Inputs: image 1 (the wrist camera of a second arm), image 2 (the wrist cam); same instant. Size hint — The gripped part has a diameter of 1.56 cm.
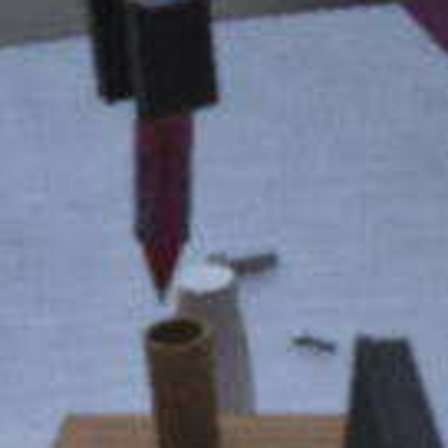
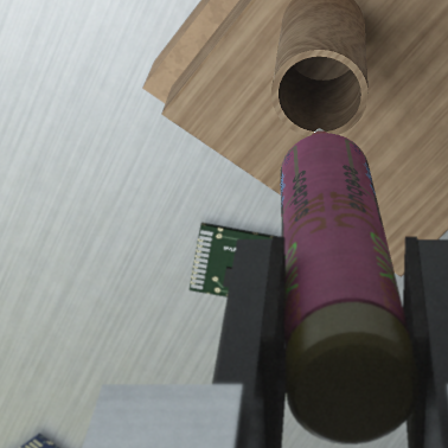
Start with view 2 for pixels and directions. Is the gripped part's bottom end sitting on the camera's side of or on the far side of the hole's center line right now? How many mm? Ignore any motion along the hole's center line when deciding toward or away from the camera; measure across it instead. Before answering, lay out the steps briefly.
View 2: leading end at (319, 132), hole at (319, 95)
View 1: leading end at (161, 304), hole at (175, 332)
Let g be the gap along the axis, d the offset away from view 2's camera, and s the offset to the right in view 2
s ≈ 0.3 mm
In view 2 it looks 7.2 mm out along the axis: 0.41 g + 0.91 d = 7.2
In view 1 it looks 8.1 mm out along the axis: 0.88 g - 0.18 d - 0.44 s = 8.1
Solving: g = 10.0 mm, d = 3.4 mm
Answer: far side, 3.4 mm
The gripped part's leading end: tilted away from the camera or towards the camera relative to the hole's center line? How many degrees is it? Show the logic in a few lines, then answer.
Leading end at (319, 132)
50 mm back along its center line: (335, 252)
If it were straight, that would be at (311, 282)
The difference has a component of 29.6 px towards the camera
At about 5.62 px/mm, that's 29.6 / 5.62 = 5.3 mm
Its rear end leans asin(5.3 / 50) = 6° that way, so its leading end points away from the camera
Answer: away, 6°
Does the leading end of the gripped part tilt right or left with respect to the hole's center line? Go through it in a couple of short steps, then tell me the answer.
Leading end at (319, 132)
50 mm back along its center line: (335, 252)
If it were straight, that would be at (311, 282)
The difference has a component of 21.6 px right
At about 6.75 px/mm, that's 21.6 / 6.75 = 3.2 mm
Its rear end leans asin(3.2 / 50) = 4° that way, so its leading end points left
Answer: left
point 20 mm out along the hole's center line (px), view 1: (168, 269)
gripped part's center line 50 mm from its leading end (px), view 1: (163, 135)
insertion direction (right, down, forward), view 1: [0.11, 0.90, 0.41]
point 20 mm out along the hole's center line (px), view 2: (317, 140)
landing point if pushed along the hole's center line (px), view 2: (320, 110)
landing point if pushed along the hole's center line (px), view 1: (165, 336)
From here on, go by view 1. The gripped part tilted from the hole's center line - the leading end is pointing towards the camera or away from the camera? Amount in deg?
away, 1°
